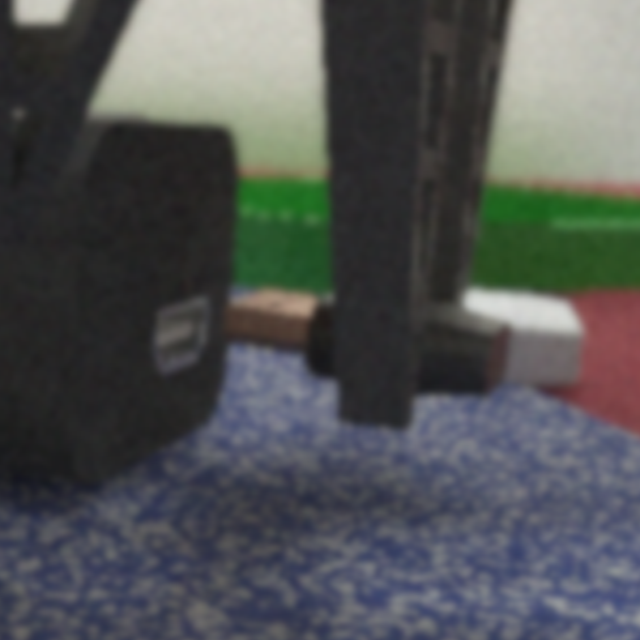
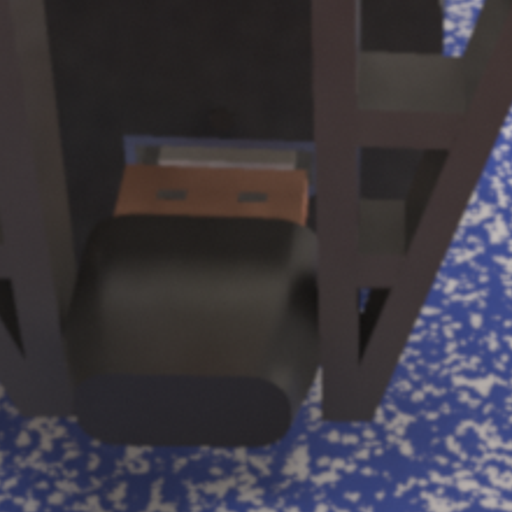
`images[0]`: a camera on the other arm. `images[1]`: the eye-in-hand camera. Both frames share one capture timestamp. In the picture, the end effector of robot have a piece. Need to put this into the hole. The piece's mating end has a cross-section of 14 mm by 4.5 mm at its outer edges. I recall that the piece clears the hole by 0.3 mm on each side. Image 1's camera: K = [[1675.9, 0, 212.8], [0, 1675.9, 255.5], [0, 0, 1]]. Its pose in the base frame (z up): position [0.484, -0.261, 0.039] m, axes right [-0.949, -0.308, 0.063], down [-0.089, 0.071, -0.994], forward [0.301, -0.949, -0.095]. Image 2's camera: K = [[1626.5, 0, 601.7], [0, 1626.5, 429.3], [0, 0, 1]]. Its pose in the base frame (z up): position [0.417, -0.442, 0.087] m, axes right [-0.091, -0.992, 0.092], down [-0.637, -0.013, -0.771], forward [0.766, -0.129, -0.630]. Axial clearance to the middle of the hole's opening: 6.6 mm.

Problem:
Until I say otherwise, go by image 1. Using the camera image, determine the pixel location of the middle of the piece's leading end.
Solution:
[243, 317]

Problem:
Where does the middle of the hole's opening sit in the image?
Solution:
[181, 335]

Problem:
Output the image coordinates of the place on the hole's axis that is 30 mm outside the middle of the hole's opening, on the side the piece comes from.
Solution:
[463, 366]

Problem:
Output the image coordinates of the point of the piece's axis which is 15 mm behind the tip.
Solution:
[383, 339]

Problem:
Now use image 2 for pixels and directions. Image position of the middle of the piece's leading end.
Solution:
[219, 189]

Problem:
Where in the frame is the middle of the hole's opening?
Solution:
[226, 174]

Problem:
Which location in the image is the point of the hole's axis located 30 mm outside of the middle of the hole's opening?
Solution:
[189, 393]

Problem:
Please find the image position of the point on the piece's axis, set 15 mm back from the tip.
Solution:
[200, 304]

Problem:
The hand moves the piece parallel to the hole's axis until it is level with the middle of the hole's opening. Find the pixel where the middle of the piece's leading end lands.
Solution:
[226, 147]

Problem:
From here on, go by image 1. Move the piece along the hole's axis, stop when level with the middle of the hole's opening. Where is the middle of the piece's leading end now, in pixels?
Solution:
[183, 311]

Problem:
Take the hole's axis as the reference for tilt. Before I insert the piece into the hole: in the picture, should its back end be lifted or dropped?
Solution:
Lifted

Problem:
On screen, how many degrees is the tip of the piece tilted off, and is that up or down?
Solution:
3°, up

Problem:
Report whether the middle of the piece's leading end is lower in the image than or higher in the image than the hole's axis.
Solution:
Higher

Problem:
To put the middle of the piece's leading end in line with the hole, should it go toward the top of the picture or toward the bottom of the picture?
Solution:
Down

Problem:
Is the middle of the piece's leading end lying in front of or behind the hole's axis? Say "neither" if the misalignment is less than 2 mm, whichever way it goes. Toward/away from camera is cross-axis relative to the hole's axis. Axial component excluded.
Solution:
neither

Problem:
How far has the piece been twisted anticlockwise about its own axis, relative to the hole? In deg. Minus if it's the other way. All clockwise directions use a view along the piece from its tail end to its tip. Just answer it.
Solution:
0

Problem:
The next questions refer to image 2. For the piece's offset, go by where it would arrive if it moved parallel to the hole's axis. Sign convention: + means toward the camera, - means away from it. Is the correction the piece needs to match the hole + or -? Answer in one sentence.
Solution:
The correction is -.

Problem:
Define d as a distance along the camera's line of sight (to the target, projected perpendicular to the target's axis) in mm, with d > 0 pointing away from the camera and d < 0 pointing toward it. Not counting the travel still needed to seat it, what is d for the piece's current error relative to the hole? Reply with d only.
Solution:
-2.5
